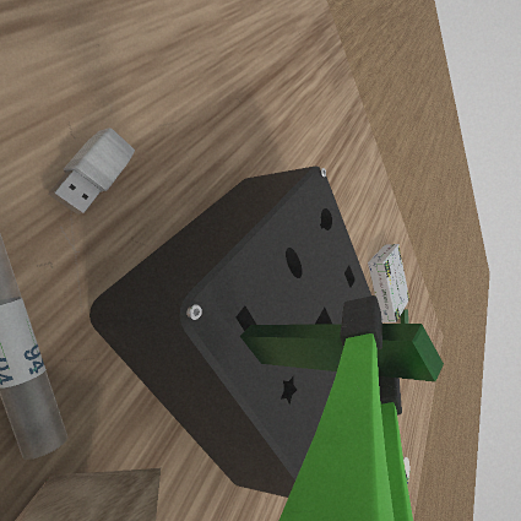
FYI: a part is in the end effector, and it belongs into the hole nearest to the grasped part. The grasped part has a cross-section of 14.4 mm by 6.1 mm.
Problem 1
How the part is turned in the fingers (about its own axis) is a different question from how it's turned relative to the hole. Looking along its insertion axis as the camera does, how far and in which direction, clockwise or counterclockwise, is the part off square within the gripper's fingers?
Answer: It's 7° counterclockwise off square in the fingers.
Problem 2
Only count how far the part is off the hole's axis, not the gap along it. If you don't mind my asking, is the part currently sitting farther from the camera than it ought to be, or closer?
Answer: closer
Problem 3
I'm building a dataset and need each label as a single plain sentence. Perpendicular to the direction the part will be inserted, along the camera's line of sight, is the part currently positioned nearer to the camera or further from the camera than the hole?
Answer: It is positioned nearer to the camera.
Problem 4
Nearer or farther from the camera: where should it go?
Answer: farther
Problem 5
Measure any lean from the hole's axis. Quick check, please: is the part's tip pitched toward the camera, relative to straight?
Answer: No
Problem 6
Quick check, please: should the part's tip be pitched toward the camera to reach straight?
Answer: Yes
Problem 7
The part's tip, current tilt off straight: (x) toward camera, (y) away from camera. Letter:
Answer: y
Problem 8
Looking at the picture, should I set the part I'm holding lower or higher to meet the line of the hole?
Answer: higher
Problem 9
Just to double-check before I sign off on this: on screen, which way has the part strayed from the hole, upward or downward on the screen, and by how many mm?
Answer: Downward, 7.6 mm
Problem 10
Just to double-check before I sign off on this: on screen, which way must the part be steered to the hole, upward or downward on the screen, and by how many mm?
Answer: Upward, 7.6 mm
